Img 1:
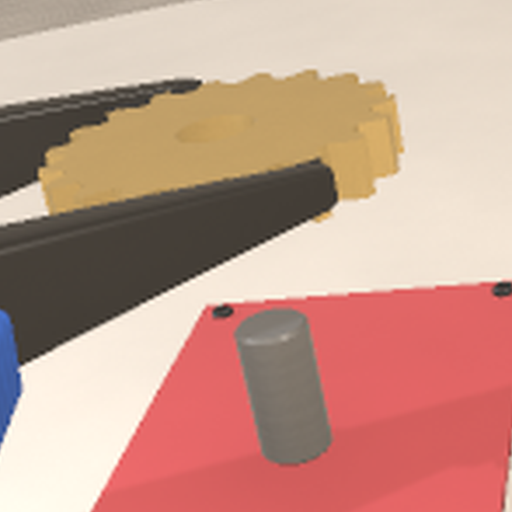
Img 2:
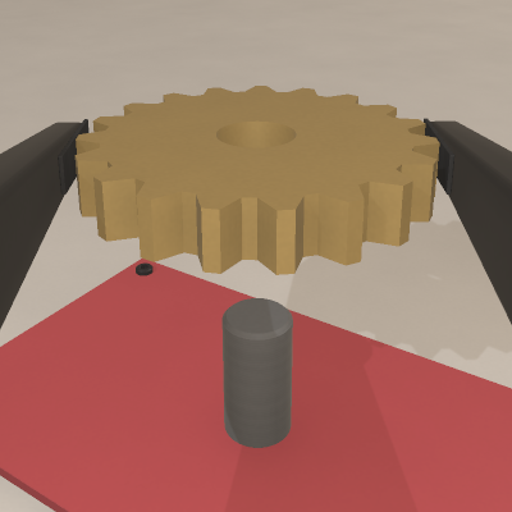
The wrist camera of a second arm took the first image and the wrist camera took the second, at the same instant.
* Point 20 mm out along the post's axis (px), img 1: (247, 214)
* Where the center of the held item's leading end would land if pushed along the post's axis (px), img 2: (256, 322)
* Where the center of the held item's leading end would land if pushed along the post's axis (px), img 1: (258, 327)
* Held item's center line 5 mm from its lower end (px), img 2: (256, 157)

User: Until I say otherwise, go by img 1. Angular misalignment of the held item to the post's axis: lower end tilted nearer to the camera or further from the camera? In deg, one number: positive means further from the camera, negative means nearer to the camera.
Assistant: 0
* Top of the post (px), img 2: (257, 315)
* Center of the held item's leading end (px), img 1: (226, 181)
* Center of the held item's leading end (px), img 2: (256, 185)
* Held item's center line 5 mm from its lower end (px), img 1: (220, 152)
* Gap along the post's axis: 26.5 mm
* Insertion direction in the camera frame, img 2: [0.01, 0.95, 0.32]
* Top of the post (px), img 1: (270, 323)
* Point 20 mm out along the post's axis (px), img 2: (257, 215)
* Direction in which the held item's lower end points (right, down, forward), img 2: [0.01, 0.95, 0.32]

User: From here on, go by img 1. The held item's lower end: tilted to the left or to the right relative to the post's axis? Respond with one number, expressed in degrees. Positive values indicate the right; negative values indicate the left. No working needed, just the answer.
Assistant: 0
